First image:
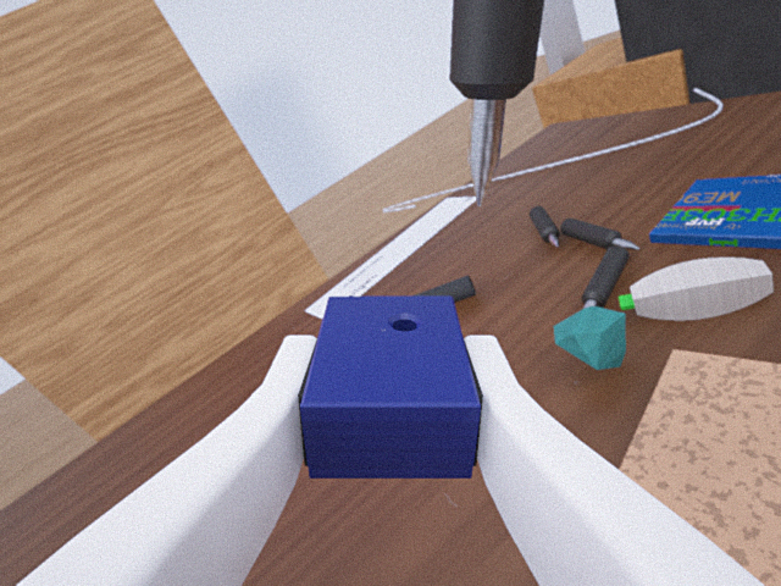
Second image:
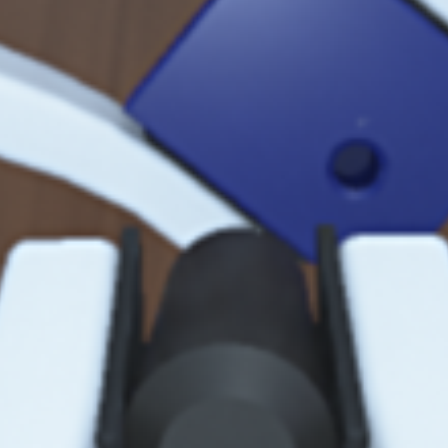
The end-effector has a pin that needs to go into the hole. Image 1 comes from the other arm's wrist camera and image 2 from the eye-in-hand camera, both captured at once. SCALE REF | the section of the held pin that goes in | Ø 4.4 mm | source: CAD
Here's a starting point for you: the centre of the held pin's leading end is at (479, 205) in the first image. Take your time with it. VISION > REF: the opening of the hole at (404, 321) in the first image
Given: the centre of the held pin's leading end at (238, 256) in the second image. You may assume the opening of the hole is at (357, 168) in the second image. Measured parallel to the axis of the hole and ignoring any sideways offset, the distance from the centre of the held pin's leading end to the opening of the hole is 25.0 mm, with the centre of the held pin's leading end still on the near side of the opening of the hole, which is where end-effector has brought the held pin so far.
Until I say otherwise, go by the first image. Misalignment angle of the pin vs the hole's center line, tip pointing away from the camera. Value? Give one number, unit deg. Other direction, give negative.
3

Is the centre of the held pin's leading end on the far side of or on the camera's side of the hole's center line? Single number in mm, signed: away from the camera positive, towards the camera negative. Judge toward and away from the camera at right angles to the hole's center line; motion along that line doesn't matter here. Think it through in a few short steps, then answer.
Tip at (479, 205), hole at (404, 321)
Gap along the axis ≈ 25.0 mm
Pushed straight in, it lands at (465, 344)
Its miss has a component of 18.7 px towards the camera
Scale that way ≈ 3.06 px/mm
Offset = 18.7 / 3.06 = 6.1 mm
=> -6.1
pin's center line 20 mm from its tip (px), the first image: (493, 49)
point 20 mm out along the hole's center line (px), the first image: (406, 221)
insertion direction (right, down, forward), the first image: [0.00, 0.88, 0.48]
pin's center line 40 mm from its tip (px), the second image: (231, 383)
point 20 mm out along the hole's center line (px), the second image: (378, 205)
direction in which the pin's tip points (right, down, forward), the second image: [0.03, -0.09, 1.00]
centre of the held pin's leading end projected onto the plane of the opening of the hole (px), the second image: (235, 201)

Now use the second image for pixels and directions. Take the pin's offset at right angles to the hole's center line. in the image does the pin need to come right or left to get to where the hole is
right

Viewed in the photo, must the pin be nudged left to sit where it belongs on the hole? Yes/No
No
